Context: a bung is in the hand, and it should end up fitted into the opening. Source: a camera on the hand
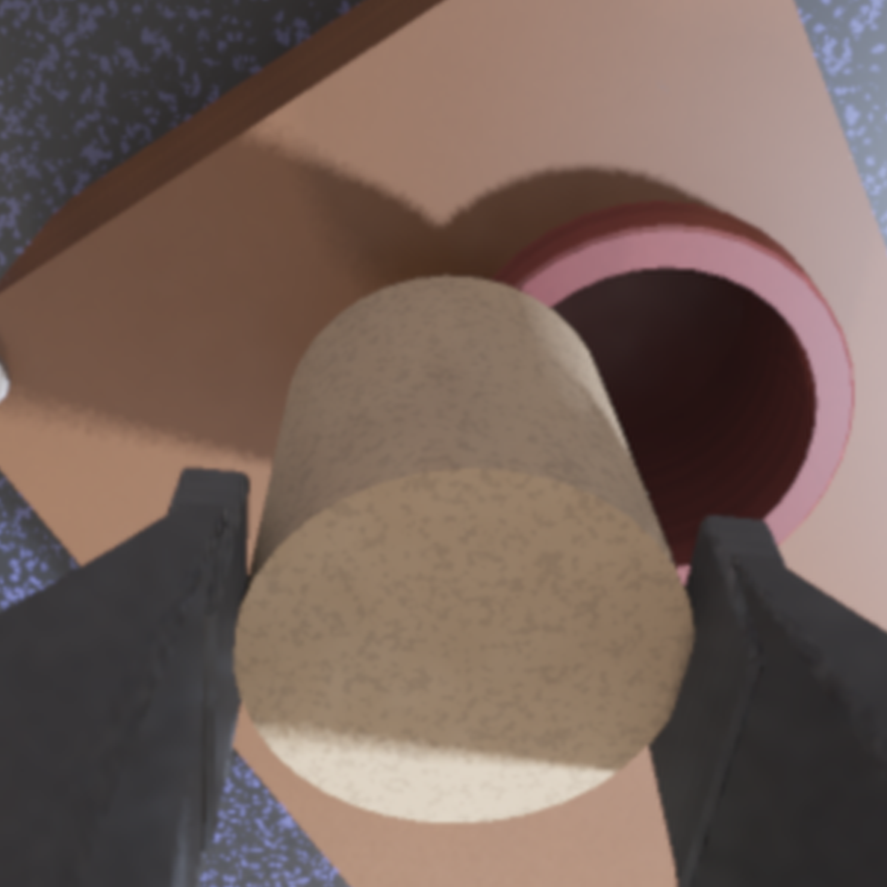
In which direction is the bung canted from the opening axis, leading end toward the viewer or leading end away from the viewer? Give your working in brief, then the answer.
If it were straight, the bung would be seen about 25° from end-on
It's seen about 30° from end-on
Its back end leans 30 - 25 = 5° away from the viewer, so its leading end points toward the viewer
Answer: Toward
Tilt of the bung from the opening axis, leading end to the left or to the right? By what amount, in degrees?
Left, 1°
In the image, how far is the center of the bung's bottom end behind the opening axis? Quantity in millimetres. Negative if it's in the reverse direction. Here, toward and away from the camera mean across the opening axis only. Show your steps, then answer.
Leading end at (443, 429), opening at (647, 431)
Gap along the axis ≈ 3.8 mm
Pushed straight in, it lands at (443, 412)
Its miss has a component of 59.2 px toward the viewer
Scale that way ≈ 9.54 px/mm
Offset = 59.2 / 9.54 = 6.2 mm
Answer: -6.2
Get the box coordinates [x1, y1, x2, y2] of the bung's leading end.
[285, 277, 603, 558]
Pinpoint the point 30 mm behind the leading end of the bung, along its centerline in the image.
(459, 627)
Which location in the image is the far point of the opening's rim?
(664, 570)
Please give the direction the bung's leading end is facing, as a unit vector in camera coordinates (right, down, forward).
[0.00, -0.65, 0.76]
